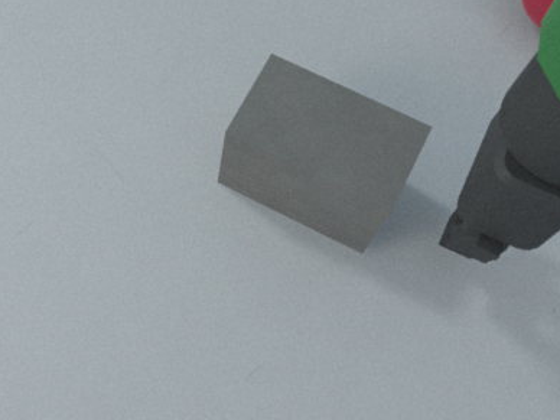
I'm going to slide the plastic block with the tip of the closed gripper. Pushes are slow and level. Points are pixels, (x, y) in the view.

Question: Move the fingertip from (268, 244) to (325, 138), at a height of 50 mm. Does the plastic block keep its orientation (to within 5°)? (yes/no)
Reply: yes
